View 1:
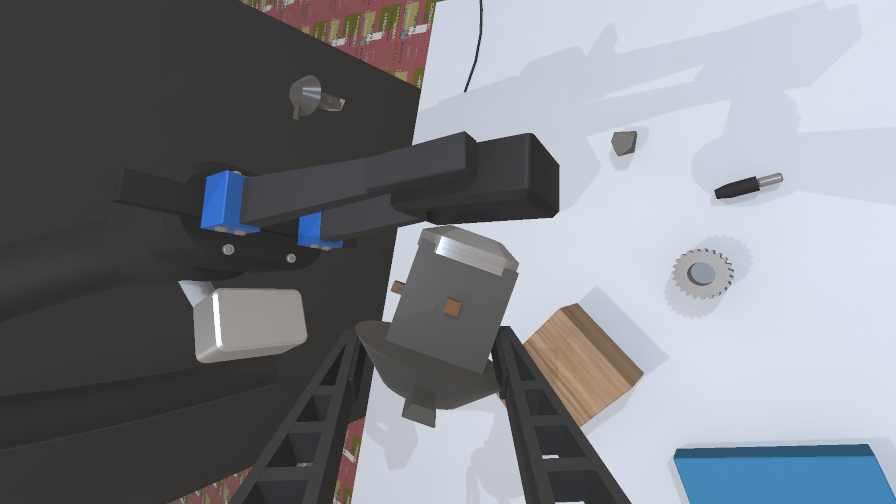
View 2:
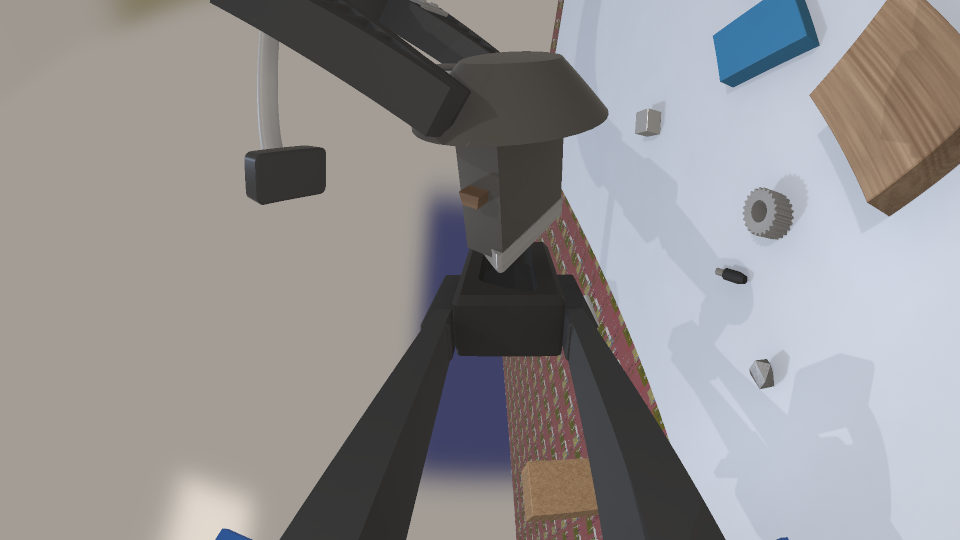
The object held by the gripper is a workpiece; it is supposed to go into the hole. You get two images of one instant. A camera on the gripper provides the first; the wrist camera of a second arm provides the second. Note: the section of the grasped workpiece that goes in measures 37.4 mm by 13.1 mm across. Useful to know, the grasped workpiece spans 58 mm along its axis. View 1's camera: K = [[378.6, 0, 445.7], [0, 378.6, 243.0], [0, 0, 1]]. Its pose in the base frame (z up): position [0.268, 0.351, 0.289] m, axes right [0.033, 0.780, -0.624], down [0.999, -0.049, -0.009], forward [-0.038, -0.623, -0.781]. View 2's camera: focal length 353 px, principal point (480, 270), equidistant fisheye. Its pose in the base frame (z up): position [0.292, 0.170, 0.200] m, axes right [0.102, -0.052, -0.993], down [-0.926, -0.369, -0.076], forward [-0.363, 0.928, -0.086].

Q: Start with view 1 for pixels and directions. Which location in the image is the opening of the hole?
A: (471, 214)
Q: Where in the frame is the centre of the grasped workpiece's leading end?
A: (476, 234)
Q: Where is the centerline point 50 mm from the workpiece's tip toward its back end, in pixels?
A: (428, 367)
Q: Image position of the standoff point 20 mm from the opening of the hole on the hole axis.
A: (468, 271)
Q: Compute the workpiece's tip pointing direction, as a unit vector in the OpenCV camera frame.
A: [0.34, -0.94, -0.02]
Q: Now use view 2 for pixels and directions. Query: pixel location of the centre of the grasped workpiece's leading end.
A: (518, 244)
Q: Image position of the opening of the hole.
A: (507, 264)
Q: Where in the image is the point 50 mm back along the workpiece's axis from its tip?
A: (513, 87)
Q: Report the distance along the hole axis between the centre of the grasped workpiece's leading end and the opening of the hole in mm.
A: 6 mm
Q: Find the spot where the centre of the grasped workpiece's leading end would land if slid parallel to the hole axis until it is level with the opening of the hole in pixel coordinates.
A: (518, 263)
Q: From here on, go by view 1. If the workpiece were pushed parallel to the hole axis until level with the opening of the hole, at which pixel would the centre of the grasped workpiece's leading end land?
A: (477, 216)
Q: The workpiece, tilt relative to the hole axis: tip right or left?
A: Right
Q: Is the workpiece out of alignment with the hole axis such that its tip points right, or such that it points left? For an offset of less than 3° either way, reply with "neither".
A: Right
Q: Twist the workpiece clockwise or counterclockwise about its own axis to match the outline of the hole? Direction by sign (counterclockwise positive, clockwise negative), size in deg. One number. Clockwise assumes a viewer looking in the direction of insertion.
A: 34
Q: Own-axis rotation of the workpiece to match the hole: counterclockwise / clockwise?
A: Counterclockwise
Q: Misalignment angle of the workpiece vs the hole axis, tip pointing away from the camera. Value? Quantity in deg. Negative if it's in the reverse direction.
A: -8
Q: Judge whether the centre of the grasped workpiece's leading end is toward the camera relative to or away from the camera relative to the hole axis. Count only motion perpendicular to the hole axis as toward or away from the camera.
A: Away
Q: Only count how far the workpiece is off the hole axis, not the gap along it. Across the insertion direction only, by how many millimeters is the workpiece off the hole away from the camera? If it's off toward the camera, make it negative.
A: +3 mm
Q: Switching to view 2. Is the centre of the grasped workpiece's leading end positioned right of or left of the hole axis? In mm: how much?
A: Right, 4 mm
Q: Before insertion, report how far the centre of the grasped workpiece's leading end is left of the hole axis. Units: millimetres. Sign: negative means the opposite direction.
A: -4
